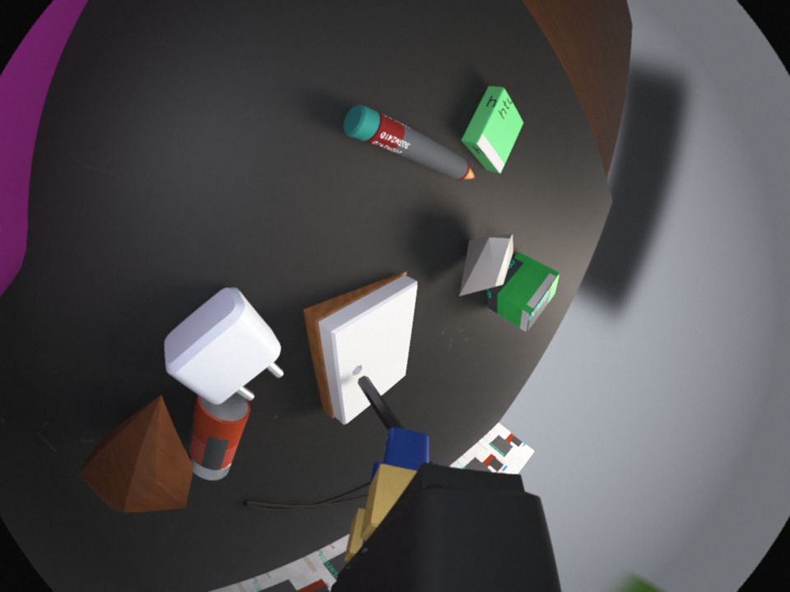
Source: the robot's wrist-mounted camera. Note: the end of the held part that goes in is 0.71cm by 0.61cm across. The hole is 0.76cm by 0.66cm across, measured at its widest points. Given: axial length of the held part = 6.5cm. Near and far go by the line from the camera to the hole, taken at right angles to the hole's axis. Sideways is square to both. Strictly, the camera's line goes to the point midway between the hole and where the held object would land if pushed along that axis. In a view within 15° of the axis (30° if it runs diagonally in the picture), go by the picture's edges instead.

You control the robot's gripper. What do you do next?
Tilt the held part's rear end 15° up in the image and 13° away from the camera, pivoting on its tip. Twist it 16° counterclockwise, as seen from its rear end. Shift the held part 2.0 mm up in the image and 3.2 mm toward the camera. Then push it straight in.
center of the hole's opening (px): (357, 370)
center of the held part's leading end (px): (362, 379)
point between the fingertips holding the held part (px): (399, 451)
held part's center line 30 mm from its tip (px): (389, 419)
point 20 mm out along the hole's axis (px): (384, 391)
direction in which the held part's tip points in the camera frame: [-0.50, -0.46, 0.73]
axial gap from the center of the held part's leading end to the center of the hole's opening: 4.2 mm
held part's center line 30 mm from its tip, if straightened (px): (404, 411)
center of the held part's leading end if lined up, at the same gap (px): (362, 374)
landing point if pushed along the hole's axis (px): (357, 375)
